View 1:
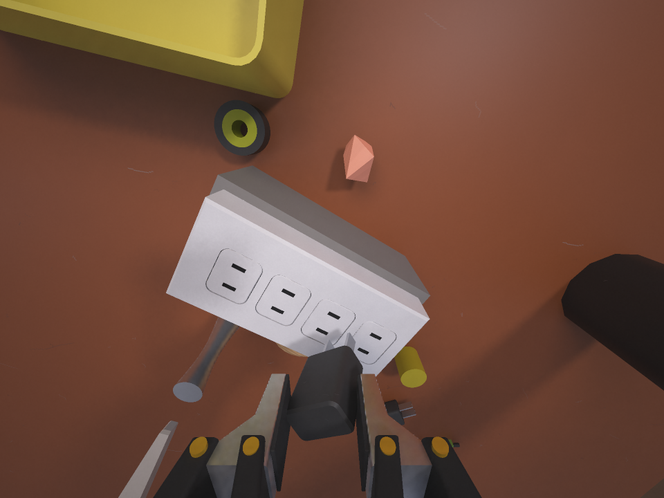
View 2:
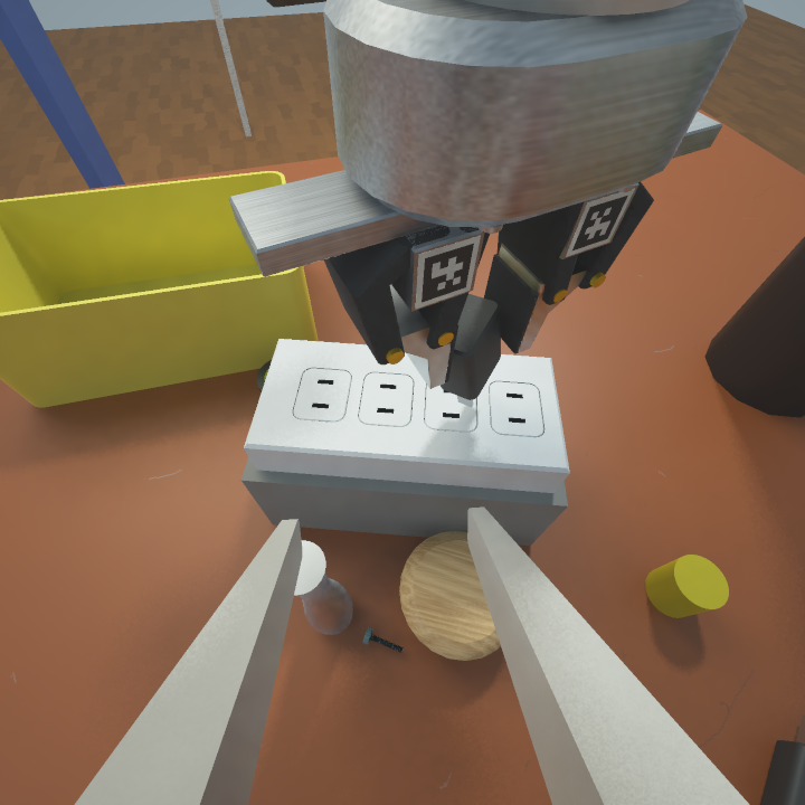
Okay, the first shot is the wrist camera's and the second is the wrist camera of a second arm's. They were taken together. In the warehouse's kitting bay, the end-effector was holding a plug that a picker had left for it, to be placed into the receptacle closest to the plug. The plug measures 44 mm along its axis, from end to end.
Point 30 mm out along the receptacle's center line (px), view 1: (326, 369)

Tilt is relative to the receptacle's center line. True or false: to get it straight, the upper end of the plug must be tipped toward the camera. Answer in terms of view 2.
False

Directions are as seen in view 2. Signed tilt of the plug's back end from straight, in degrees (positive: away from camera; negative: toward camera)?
-7°
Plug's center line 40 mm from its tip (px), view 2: (465, 329)

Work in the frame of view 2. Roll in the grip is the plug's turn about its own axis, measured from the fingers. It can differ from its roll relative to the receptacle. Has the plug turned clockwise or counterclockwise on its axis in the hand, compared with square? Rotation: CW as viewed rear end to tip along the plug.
Counterclockwise
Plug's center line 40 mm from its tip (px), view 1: (320, 413)
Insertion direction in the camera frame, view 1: [0.00, -0.38, 0.92]

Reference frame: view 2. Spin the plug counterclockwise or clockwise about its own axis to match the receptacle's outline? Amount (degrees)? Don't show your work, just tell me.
Counterclockwise, 28 degrees

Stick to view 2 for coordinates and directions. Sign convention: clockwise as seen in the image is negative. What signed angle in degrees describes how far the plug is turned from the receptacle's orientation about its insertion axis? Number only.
-28
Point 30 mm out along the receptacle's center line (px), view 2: (460, 357)
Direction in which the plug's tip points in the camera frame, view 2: [0.20, 0.50, 0.85]
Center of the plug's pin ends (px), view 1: (341, 340)
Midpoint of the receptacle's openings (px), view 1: (327, 323)
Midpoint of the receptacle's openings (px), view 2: (451, 403)
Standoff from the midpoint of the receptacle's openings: 8.6 mm
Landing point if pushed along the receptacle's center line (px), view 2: (469, 403)

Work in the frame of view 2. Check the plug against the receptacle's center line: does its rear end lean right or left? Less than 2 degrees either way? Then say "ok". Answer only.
Left

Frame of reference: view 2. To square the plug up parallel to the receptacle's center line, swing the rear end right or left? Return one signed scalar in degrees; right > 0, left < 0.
+11
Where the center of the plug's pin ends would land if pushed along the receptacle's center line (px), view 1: (340, 329)
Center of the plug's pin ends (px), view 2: (472, 391)

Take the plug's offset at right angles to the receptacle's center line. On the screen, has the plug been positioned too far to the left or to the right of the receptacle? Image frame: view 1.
It has been positioned too far to the right.

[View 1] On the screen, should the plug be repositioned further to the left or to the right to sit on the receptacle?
It should be repositioned further to the left.
